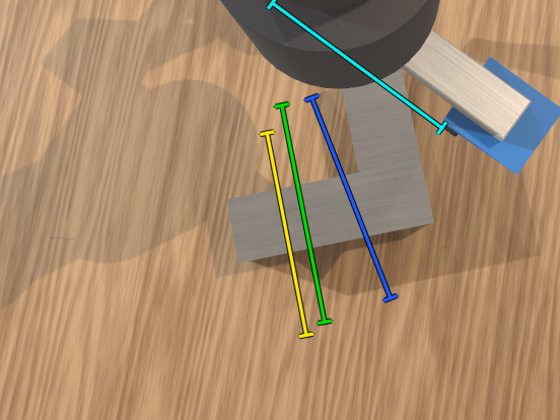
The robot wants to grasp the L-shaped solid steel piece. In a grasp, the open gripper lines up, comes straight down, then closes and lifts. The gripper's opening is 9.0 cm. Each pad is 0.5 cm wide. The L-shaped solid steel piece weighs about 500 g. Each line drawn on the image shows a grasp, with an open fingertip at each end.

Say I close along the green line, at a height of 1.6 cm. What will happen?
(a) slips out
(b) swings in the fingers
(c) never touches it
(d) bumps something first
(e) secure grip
e
